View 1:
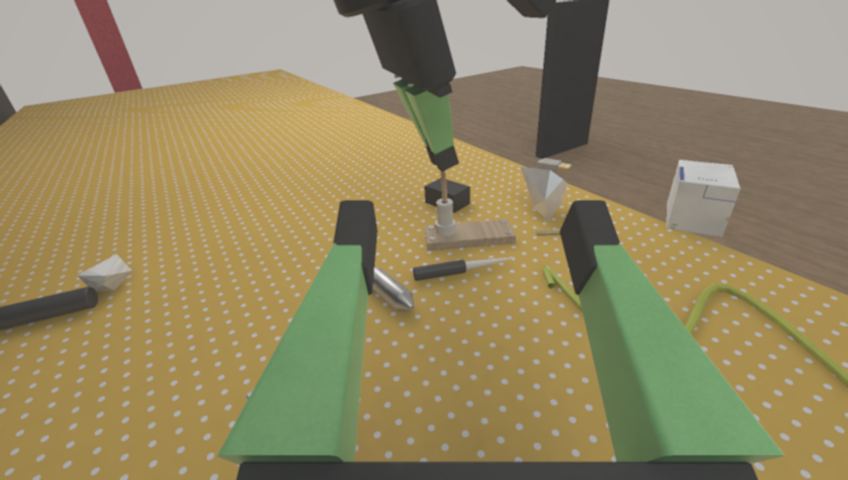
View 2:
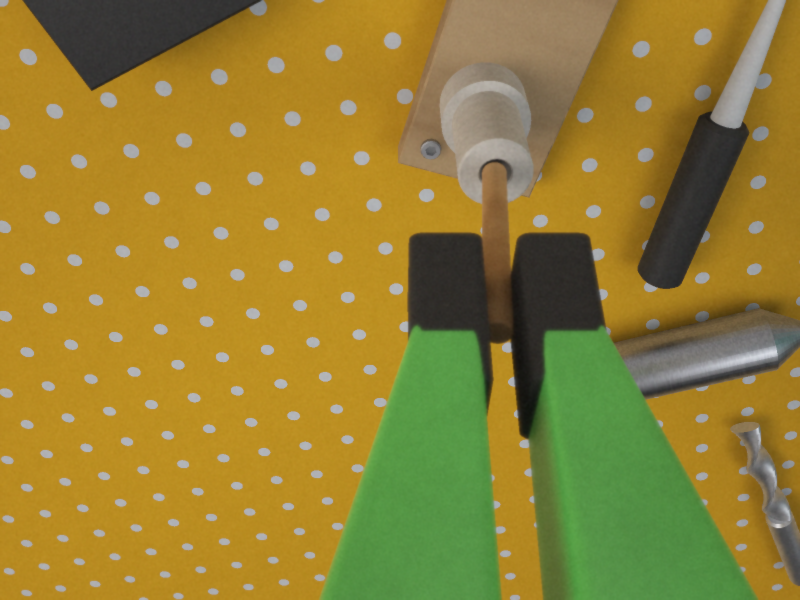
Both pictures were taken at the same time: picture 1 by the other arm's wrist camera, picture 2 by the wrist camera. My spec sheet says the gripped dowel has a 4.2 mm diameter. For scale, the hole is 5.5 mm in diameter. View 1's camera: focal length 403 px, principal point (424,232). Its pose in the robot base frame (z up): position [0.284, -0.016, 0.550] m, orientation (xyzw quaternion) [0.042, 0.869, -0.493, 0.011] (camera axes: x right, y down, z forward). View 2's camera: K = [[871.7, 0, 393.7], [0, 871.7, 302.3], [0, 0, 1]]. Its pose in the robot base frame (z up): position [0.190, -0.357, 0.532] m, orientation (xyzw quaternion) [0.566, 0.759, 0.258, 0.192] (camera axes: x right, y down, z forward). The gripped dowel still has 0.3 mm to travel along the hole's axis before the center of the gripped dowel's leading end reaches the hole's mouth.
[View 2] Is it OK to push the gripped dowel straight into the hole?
Not yet. Swing the gripped dowel's rear end 4° right, pivoting on its leading end. Move the gripped dowel 1 mm away from the camera. Then slide it straight in.
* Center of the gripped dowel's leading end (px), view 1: (444,201)
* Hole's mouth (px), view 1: (444,201)
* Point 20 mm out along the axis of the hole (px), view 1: (443,179)
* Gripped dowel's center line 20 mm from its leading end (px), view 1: (443,178)
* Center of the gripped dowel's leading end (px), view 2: (494,172)
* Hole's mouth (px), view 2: (495,174)
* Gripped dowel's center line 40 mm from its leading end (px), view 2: (497,312)
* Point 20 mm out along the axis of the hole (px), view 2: (507,236)
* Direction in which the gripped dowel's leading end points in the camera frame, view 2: [0.08, -0.60, 0.79]
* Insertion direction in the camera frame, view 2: [0.00, -0.61, 0.79]
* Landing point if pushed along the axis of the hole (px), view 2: (494,171)
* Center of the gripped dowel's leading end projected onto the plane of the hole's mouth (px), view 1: (444,201)

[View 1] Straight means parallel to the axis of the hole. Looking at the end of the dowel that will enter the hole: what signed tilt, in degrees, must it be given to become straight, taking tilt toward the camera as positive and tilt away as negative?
-4°
